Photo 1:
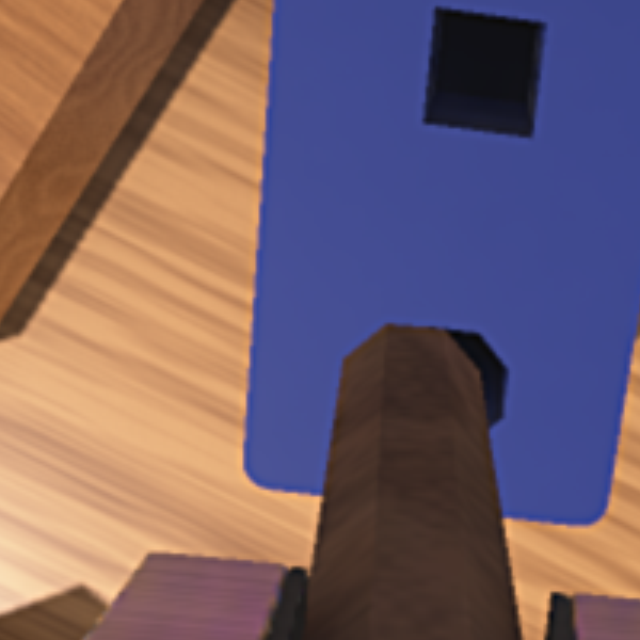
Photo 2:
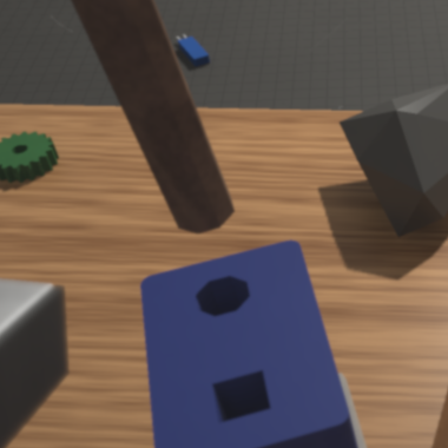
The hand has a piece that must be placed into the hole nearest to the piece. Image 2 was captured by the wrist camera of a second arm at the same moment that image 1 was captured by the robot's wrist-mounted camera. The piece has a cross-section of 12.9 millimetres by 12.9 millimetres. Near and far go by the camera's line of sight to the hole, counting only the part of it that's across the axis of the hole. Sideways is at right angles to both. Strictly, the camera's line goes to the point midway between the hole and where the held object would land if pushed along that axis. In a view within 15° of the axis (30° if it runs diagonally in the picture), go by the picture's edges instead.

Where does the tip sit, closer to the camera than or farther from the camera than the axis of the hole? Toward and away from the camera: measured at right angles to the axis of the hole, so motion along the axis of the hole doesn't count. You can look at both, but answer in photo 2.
Closer

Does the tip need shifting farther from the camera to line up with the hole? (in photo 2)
Yes

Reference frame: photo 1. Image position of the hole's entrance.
(448, 387)

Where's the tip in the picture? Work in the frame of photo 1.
(408, 390)

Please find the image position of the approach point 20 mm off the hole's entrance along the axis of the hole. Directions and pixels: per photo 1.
(442, 437)

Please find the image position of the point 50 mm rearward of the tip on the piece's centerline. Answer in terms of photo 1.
(409, 581)

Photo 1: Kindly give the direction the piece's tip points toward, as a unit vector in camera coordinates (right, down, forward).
[-0.08, -0.38, 0.92]

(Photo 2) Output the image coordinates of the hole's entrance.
(222, 295)

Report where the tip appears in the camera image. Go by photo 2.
(206, 214)

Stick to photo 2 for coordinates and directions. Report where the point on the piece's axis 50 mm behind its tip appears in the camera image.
(116, 6)

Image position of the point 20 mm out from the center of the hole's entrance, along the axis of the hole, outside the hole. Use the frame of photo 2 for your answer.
(200, 237)

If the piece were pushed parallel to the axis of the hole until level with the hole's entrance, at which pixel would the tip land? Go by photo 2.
(240, 312)

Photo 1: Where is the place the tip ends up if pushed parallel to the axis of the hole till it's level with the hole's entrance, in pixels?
(423, 315)
